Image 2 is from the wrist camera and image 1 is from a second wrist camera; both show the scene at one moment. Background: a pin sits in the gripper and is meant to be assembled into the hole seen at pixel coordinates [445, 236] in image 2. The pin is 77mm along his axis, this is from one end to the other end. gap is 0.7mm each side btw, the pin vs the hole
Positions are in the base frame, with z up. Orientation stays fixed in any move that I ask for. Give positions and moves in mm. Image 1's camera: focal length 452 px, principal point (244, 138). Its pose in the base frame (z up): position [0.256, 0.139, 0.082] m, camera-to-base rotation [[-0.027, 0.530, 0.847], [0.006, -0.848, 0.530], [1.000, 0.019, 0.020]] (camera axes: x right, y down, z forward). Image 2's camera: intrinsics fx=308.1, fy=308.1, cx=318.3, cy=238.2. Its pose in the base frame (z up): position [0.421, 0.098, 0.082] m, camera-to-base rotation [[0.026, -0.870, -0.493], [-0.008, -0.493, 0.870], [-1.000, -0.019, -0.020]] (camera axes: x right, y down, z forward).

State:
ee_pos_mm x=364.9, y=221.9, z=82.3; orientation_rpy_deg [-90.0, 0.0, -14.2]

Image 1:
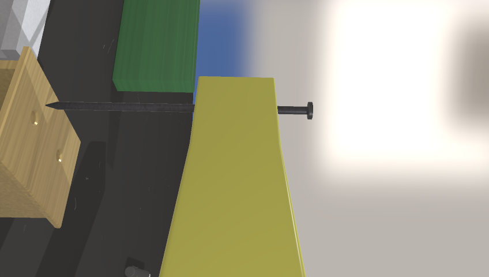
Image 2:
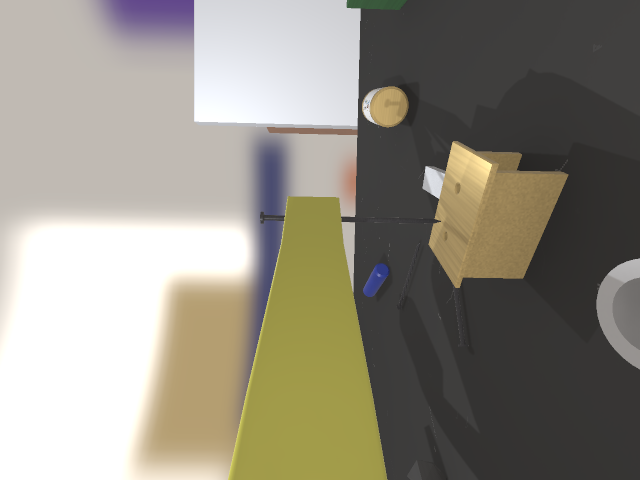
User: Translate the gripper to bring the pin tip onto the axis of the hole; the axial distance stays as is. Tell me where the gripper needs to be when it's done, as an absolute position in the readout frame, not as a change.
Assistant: x=361.3, y=215.2, z=82.3
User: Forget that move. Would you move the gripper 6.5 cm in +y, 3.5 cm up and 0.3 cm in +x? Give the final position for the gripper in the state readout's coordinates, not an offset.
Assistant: x=367.9, y=286.9, z=117.3
